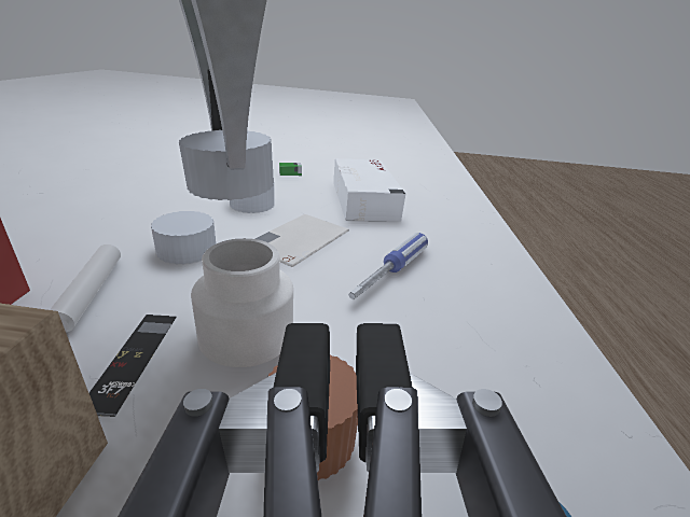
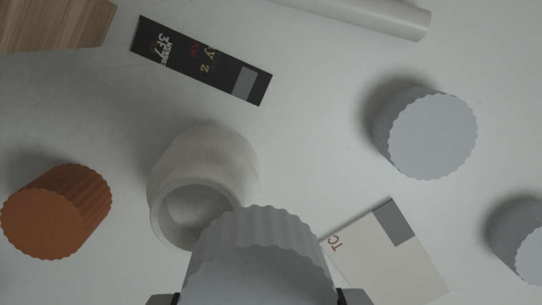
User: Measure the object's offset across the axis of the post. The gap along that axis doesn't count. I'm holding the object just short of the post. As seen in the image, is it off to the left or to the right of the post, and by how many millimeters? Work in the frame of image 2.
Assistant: To the right, 24.1 mm
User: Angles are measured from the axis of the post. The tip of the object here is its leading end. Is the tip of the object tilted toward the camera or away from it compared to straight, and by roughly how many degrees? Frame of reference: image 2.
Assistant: Away from the camera, 2.6°
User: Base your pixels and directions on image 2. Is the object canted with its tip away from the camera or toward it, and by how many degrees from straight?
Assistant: Tip away from the camera, 2.6°
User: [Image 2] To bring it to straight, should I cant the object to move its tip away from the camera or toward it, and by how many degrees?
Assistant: Tip toward the camera, 2.6°
